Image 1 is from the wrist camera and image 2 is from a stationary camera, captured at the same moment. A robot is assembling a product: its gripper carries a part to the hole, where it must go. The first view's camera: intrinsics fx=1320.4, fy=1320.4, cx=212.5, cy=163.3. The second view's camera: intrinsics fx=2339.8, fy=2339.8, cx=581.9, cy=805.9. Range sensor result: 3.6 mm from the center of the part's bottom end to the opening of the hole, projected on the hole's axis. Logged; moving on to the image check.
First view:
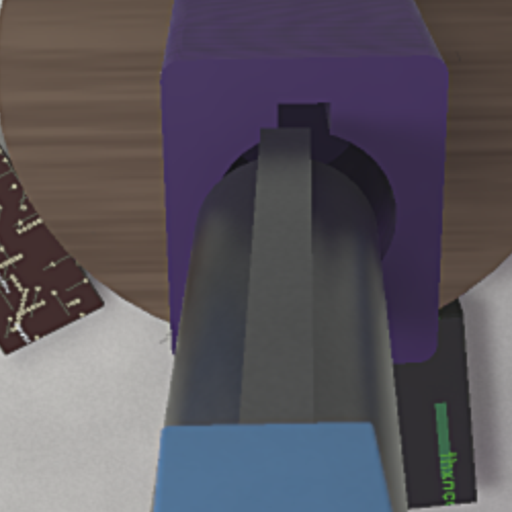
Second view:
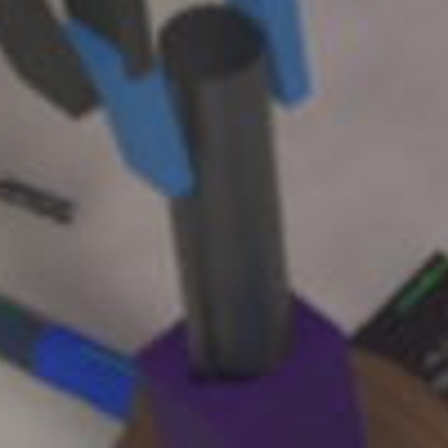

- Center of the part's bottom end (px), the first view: [286, 239]
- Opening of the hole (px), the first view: [303, 218]
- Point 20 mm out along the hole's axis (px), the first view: [311, 287]
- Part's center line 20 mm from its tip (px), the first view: [283, 322]
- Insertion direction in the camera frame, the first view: [0.02, -0.37, 0.93]
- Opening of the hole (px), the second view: [239, 345]
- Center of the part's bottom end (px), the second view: [247, 338]
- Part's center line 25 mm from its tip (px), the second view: [238, 269]
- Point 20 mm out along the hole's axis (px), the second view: [225, 292]
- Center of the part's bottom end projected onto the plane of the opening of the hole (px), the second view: [249, 347]
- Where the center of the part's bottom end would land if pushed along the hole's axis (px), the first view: [285, 227]

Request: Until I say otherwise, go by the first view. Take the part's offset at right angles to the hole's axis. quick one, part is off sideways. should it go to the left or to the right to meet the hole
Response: to the right

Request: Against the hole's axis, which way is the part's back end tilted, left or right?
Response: Left

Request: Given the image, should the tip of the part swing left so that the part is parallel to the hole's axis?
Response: Yes

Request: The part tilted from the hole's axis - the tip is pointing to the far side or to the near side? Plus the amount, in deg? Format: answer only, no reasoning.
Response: 4 degrees to the near side

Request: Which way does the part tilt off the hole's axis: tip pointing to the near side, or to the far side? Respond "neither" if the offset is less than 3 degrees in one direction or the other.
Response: Near side

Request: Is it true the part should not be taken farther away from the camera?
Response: Yes

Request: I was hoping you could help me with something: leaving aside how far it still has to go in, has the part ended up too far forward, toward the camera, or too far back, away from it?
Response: back
